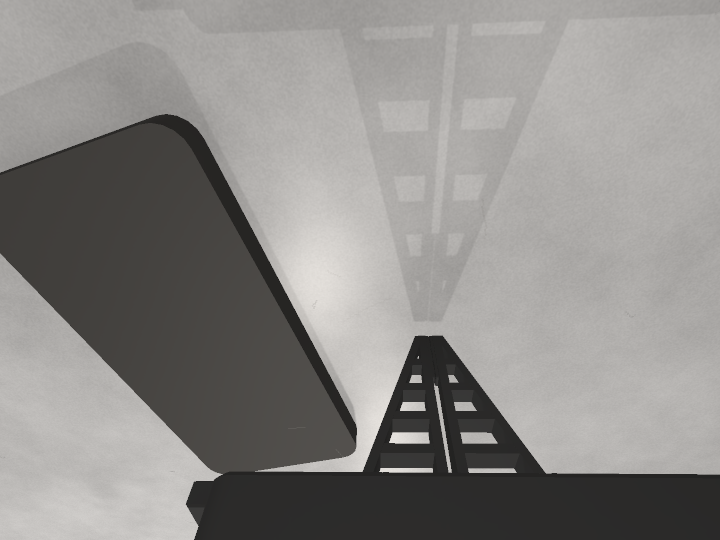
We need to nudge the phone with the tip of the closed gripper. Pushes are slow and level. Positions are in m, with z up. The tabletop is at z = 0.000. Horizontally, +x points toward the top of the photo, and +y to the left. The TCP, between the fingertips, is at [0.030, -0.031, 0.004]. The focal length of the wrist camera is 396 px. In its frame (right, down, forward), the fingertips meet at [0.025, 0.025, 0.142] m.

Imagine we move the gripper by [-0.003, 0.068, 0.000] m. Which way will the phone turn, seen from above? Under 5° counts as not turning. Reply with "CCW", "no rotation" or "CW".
no rotation

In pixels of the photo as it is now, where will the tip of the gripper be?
[240, 342]

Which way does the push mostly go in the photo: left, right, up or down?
left

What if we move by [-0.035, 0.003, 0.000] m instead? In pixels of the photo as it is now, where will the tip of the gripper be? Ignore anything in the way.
[413, 402]
